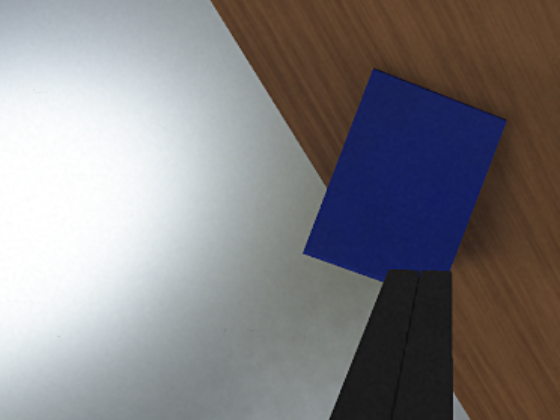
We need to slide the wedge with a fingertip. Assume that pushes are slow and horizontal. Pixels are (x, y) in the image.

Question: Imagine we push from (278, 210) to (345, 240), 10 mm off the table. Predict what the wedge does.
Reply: It slides, and turns counterclockwise by about 20° (seen from above).
